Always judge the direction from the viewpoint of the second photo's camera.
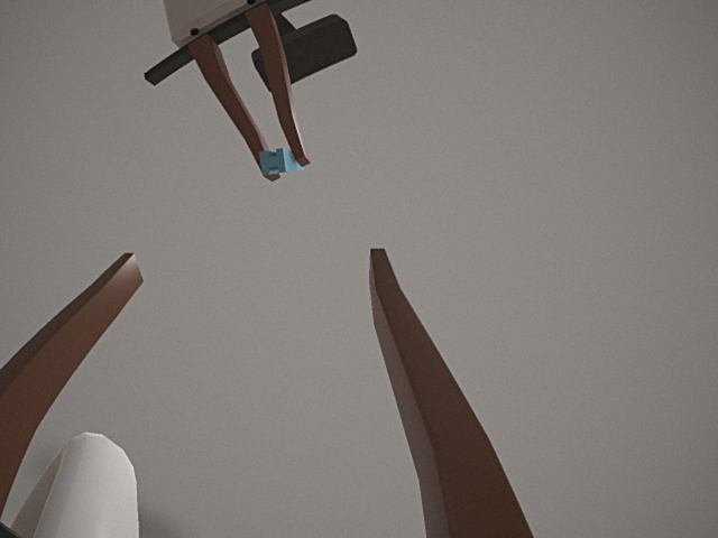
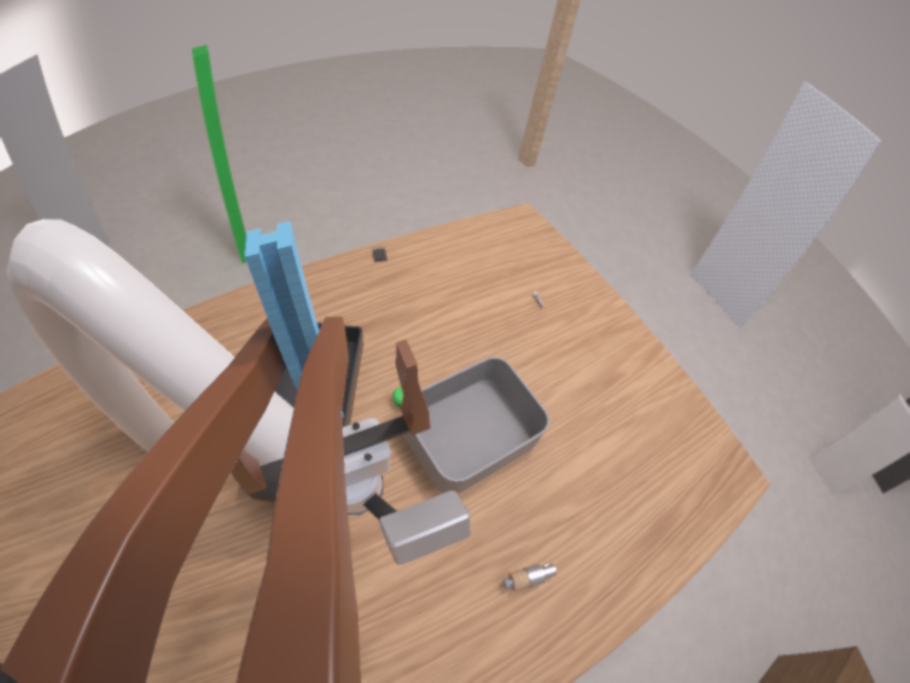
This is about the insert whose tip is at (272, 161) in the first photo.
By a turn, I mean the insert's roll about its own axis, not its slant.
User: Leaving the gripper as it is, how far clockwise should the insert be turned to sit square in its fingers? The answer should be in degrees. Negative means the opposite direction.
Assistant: 17
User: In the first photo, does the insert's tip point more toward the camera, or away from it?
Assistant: toward
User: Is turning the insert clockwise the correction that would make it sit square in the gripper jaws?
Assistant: yes
